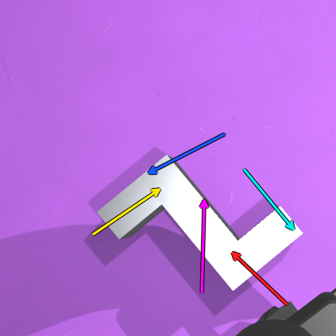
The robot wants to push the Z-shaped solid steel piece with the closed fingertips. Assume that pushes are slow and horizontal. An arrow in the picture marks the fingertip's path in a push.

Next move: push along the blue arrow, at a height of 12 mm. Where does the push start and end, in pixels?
From (224, 134) to (149, 172)

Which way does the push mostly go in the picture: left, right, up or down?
left

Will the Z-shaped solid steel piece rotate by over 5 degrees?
Yes
